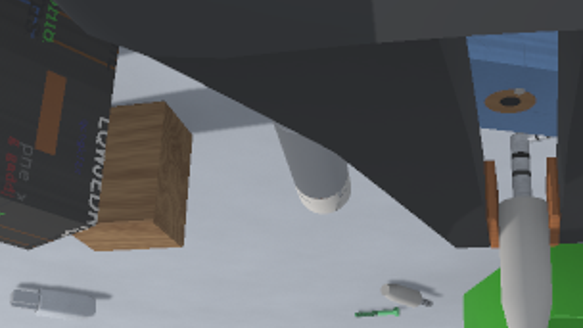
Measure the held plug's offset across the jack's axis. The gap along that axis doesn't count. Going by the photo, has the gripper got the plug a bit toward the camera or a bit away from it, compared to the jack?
A bit toward the camera, 3.9 mm.
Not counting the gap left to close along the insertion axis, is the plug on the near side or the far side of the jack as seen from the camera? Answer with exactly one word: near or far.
near
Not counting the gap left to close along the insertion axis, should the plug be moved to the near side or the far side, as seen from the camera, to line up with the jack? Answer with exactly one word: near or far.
far
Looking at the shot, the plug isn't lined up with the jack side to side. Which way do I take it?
Left
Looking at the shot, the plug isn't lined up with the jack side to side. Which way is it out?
Right
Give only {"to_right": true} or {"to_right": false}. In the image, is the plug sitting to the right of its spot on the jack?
{"to_right": true}
